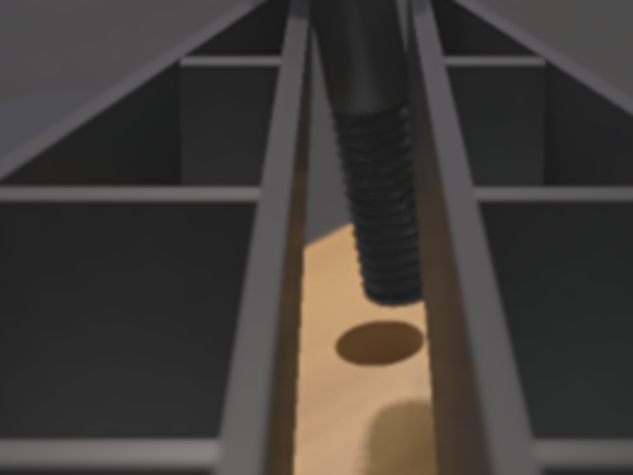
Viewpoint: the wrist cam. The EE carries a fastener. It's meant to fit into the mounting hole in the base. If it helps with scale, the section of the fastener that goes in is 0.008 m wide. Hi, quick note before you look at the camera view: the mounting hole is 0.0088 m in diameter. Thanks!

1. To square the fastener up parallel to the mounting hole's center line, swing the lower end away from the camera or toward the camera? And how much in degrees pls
Away, 1.7 degrees
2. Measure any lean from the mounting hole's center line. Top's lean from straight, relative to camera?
1.7° away from the camera.
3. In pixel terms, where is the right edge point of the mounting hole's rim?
(425, 337)
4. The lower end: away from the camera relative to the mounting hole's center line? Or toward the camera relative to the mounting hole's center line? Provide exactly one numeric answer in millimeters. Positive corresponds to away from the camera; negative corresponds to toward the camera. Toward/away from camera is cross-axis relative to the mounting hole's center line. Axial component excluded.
-5.9
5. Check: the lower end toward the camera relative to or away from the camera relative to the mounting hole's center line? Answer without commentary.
Toward
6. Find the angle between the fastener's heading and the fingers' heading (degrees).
89.5 degrees
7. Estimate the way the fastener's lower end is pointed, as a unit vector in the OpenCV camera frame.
[0.17, 0.97, 0.18]
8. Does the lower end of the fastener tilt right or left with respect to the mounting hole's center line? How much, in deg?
Right, 3.9 degrees
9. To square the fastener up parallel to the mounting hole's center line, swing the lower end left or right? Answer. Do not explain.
Left
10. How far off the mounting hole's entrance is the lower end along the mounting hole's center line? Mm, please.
8.5 mm
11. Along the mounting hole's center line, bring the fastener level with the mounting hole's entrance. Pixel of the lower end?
(413, 371)
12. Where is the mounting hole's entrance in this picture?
(379, 342)
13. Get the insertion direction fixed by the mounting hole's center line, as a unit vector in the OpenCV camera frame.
[0.10, 0.97, 0.21]
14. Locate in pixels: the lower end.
(404, 288)
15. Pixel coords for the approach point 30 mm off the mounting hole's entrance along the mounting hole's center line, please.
(347, 48)
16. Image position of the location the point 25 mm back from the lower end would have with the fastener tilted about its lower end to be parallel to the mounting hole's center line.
(377, 31)
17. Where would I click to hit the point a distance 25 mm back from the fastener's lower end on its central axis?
(358, 31)
